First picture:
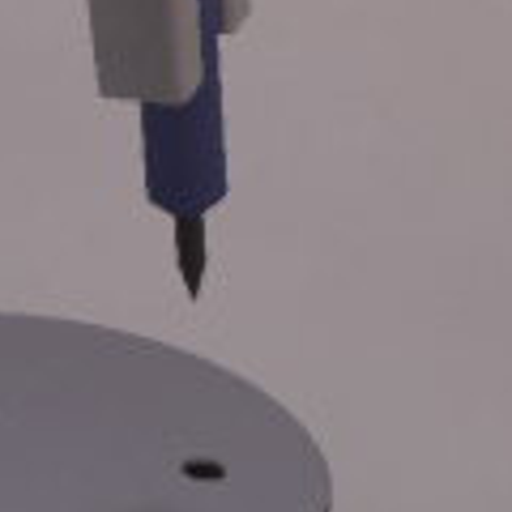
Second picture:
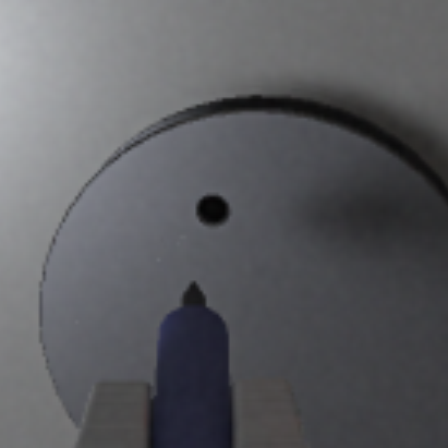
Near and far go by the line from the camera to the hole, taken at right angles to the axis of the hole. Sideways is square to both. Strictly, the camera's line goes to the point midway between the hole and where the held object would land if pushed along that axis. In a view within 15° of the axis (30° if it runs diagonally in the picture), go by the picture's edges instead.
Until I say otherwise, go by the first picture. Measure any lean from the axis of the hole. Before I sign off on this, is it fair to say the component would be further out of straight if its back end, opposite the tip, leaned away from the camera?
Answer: No
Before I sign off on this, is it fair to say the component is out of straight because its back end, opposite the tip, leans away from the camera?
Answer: No
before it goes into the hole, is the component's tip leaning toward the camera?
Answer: no
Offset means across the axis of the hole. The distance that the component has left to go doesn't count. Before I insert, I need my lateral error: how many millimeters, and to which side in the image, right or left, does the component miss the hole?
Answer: 4.0 mm, left
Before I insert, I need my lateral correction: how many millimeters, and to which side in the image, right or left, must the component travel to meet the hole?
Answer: 4.0 mm, right
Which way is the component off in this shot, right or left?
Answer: It's off to the left.
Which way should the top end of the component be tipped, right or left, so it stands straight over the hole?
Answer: It should be tipped right.
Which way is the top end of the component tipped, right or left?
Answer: It's tipped left.
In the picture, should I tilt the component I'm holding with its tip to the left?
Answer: Yes
